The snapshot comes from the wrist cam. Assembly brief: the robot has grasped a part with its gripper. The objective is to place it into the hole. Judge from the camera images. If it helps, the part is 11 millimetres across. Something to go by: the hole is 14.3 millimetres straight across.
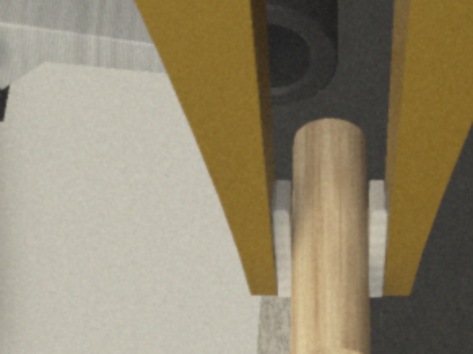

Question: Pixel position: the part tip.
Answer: x=329, y=142
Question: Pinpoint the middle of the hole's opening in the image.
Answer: x=267, y=60
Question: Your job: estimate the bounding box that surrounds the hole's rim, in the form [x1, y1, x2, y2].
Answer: [222, 27, 312, 91]
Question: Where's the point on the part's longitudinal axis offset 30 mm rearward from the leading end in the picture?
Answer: x=330, y=316
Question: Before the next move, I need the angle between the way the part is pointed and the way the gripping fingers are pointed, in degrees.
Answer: 100 degrees
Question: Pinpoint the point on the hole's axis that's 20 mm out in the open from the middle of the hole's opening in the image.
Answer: x=263, y=162
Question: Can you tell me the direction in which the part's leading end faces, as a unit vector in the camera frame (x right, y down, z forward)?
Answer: [0.00, -0.89, 0.45]
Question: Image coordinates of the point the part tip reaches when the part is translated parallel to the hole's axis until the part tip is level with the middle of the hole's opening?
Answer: x=329, y=65
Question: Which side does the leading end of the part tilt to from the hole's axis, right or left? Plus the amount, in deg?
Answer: 0 degrees
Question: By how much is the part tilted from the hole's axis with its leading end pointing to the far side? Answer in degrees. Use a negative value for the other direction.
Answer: 0
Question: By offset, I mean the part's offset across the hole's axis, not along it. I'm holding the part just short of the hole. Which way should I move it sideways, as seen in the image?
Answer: Left.
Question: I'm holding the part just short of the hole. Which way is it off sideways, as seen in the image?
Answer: Right.
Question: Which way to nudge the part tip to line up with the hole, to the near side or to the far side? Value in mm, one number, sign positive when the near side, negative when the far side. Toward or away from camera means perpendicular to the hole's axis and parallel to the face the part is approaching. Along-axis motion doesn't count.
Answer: 0.6
